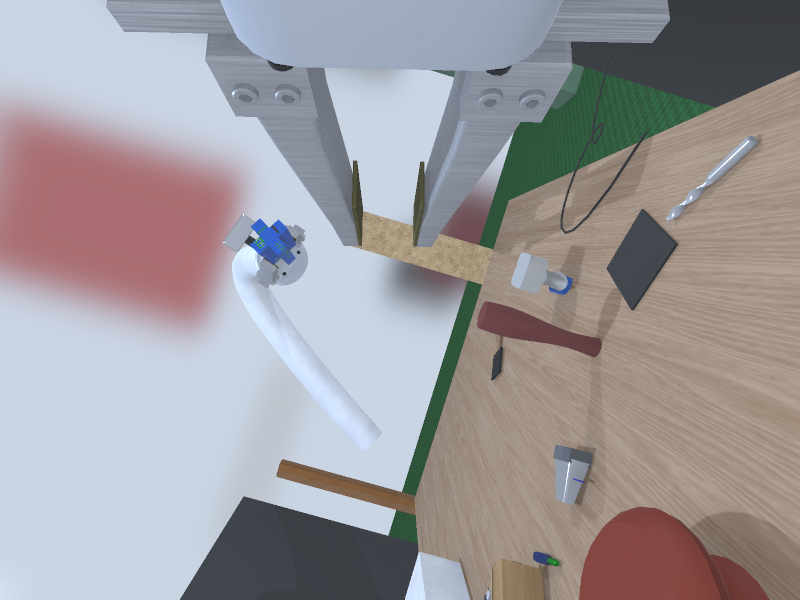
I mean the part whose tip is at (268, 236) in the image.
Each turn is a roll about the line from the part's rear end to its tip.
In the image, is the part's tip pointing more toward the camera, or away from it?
Toward
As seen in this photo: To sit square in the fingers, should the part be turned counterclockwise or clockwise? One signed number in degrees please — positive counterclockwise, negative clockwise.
+14
